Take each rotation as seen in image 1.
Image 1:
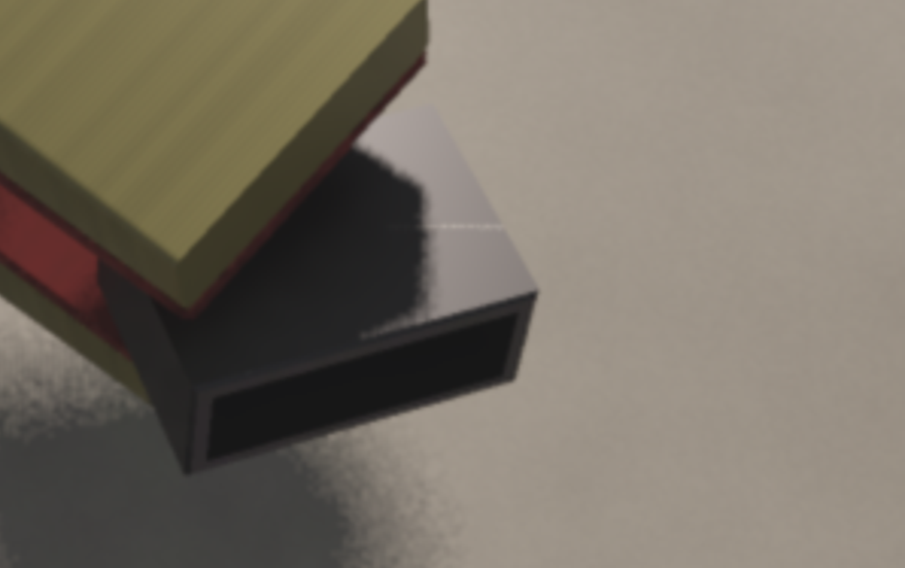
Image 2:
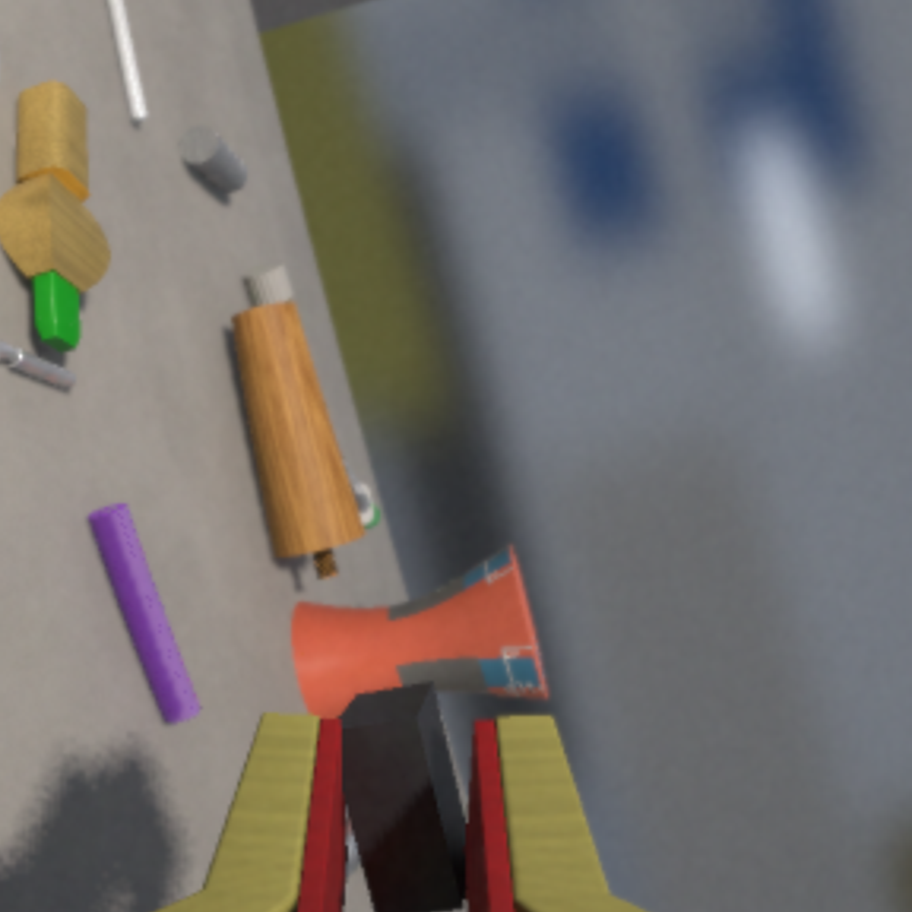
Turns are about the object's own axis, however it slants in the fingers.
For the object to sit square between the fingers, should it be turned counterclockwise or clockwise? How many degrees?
13° counterclockwise
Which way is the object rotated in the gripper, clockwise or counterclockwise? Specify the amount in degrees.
13° clockwise
